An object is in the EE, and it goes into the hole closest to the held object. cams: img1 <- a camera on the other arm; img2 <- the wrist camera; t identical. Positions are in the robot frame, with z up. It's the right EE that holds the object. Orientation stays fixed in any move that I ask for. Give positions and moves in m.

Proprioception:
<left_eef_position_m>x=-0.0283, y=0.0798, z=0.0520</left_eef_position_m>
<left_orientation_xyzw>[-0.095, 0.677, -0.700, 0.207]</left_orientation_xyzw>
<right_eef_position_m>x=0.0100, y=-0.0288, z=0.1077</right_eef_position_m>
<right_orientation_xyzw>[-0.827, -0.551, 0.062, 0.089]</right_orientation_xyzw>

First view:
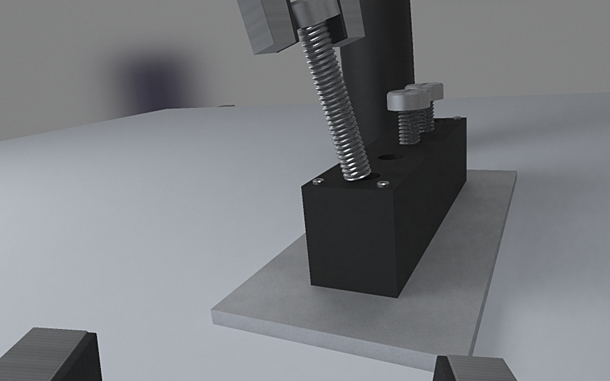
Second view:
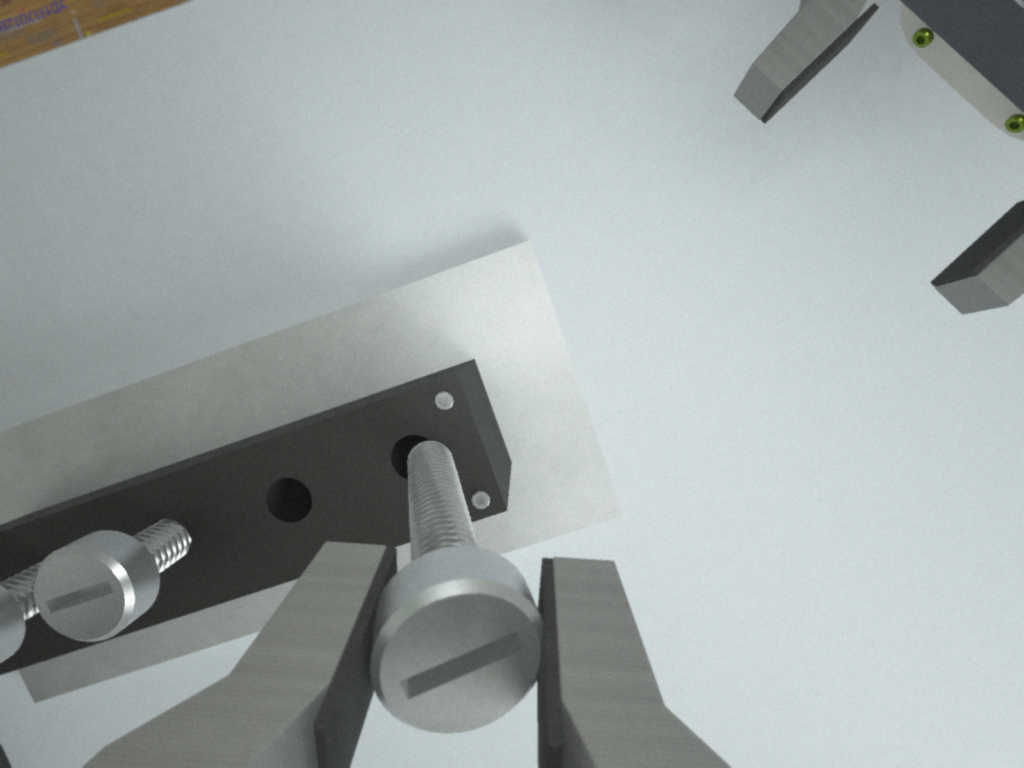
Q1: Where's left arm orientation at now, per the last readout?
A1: [-0.095, 0.677, -0.700, 0.207]
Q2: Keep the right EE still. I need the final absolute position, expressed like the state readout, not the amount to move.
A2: x=0.0100, y=-0.0288, z=0.1077
